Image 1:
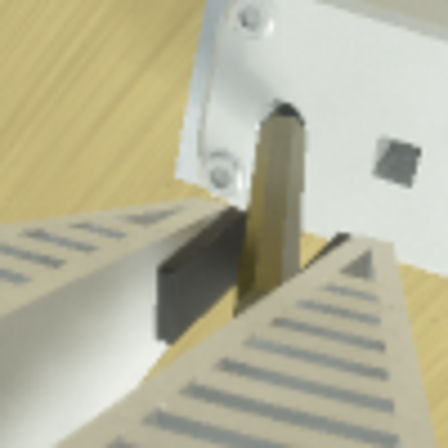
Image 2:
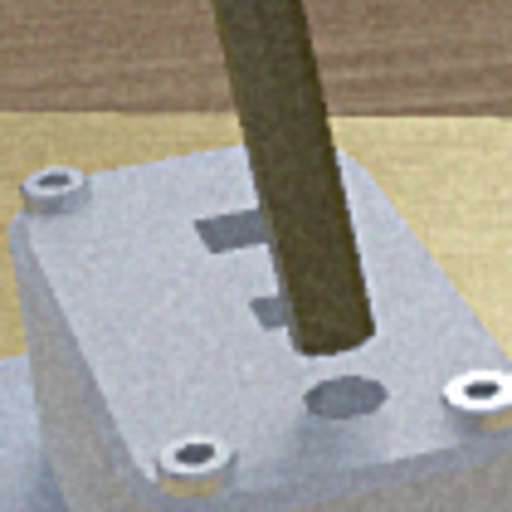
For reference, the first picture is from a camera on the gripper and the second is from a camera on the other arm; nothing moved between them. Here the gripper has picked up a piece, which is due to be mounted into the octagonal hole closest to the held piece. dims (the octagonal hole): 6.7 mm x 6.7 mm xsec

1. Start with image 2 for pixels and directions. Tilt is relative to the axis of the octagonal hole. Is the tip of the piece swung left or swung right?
It's swung right.
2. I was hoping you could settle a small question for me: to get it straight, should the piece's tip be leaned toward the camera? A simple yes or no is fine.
No
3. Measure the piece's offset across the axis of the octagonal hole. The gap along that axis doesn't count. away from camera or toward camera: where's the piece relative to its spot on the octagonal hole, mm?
away from camera, 1.4 mm
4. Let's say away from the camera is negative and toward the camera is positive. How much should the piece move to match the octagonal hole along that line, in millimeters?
+1.4 mm
